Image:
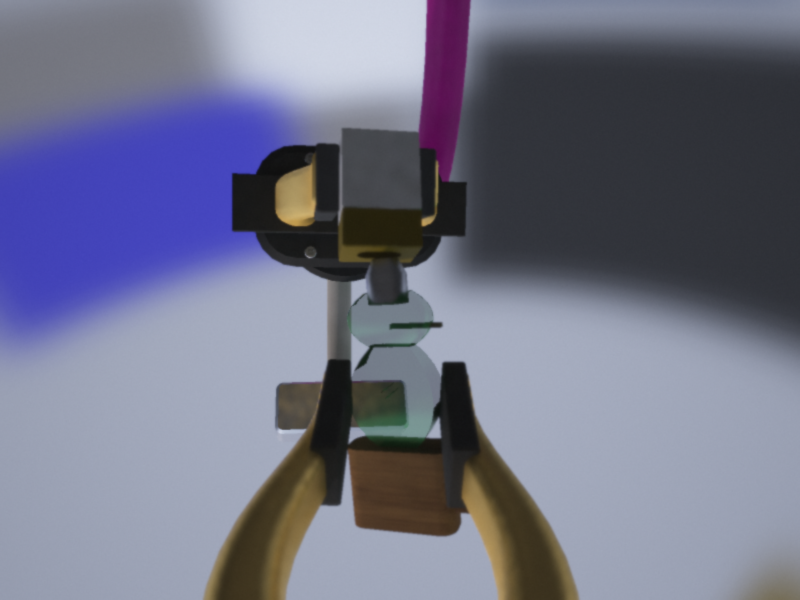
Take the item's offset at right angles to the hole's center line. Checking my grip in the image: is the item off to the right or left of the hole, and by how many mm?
Right, 1.4 mm

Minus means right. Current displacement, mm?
-1.4 mm

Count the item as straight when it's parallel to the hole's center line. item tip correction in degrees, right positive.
4

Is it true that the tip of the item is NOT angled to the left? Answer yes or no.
no

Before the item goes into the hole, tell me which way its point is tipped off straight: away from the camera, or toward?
Toward
